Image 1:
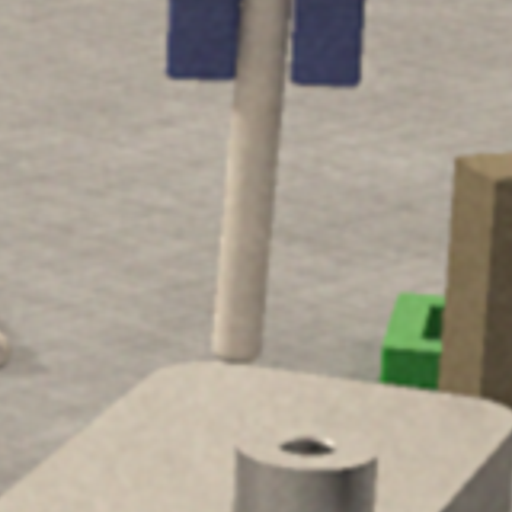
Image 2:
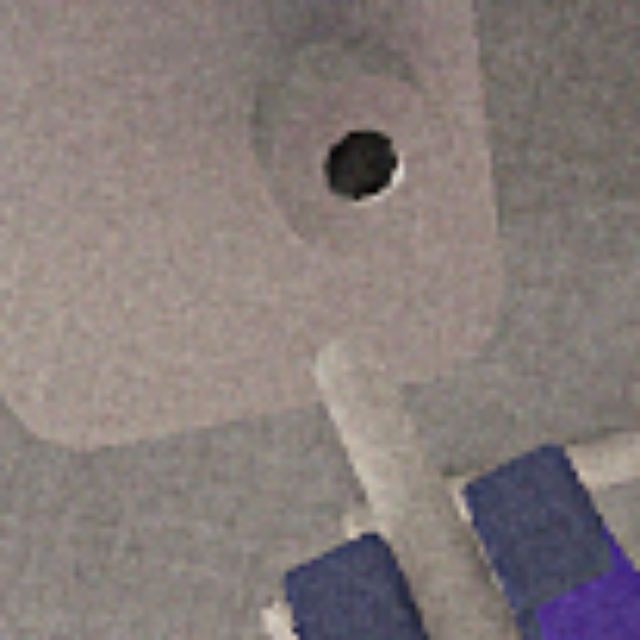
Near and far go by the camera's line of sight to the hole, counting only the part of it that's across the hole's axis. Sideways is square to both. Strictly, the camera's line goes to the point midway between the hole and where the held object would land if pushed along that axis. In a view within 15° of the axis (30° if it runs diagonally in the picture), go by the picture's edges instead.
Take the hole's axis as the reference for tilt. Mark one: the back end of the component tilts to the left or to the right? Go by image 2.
right

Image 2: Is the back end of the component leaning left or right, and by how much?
Right, 2°

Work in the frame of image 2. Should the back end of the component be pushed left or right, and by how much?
Left, 2°

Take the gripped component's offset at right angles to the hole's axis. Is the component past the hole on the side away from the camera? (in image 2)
Yes

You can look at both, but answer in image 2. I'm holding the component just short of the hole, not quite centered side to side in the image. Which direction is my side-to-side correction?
Rightward.

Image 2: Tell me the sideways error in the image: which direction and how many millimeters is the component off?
Left, 9.5 mm

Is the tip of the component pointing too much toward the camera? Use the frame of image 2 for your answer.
No

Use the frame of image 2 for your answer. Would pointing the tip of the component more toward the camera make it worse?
No

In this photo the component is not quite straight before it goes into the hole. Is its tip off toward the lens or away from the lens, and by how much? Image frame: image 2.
Away from the lens, 3°
